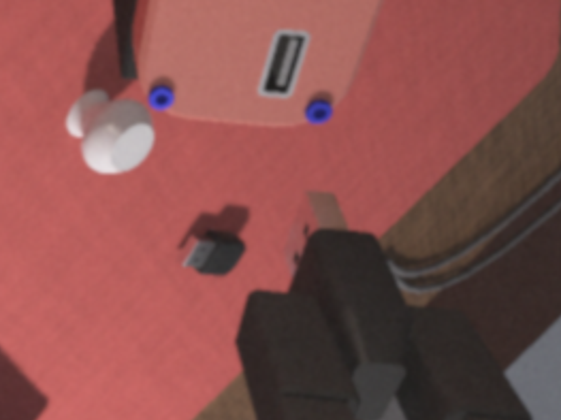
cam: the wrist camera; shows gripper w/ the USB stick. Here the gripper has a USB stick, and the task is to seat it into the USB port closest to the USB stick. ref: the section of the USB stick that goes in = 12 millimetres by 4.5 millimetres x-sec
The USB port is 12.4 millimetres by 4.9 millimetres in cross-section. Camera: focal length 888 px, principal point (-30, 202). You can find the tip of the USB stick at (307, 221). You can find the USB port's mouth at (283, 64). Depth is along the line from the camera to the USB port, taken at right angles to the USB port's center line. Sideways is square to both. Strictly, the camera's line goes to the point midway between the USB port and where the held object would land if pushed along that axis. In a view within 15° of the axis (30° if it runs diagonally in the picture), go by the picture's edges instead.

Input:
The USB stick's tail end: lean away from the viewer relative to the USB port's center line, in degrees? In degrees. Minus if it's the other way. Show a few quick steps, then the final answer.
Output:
If it were straight, the USB stick would be seen about 41° from end-on
It's seen about 41° from end-on
Its tail end leans 41 - 41 = 0°
=> 0
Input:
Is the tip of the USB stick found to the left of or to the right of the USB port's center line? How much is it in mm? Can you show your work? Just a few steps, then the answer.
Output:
Leading end at (307, 221), USB port at (283, 64)
Gap along the axis ≈ 43.7 mm
Pushed straight in, it lands at (257, 81)
Its miss has a component of 30.5 px to the left
Scale that way ≈ 5.59 px/mm
Offset = 30.5 / 5.59 = 5.5 mm
=> left, 5.5 mm
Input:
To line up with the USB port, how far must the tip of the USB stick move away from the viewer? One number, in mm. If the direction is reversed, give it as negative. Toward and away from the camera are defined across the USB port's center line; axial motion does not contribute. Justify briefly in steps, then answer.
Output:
Leading end at (307, 221), USB port at (283, 64)
Gap along the axis ≈ 43.7 mm
Pushed straight in, it lands at (257, 81)
Its miss has a component of 6.0 px away from the viewer
Scale that way ≈ 4.47 px/mm
Offset = 6.0 / 4.47 = 1.3 mm
=> -1.3
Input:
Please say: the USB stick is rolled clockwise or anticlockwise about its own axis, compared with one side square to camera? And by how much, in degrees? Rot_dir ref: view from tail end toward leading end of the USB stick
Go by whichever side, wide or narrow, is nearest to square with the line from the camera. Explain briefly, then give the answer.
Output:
Across its leading end, its midline runs from (293, 220) to (322, 223)
Square to the camera, that would run from (293, 226) to (322, 217)
So it's rolled about 30° clockwise
=> clockwise, 30 degrees
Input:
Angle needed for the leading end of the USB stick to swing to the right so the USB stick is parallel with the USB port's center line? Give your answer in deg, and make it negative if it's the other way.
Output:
0
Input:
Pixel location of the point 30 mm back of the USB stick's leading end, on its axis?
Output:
(360, 368)
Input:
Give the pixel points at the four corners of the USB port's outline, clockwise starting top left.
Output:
(279, 33), (305, 36), (287, 93), (262, 91)
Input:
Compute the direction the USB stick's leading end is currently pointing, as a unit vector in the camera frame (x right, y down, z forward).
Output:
[0.08, -0.60, 0.79]
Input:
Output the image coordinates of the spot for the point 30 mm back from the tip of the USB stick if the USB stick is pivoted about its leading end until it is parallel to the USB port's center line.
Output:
(360, 368)
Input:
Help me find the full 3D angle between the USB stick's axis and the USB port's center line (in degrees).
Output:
0 degrees
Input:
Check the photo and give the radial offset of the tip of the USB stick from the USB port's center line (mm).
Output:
5.6 mm
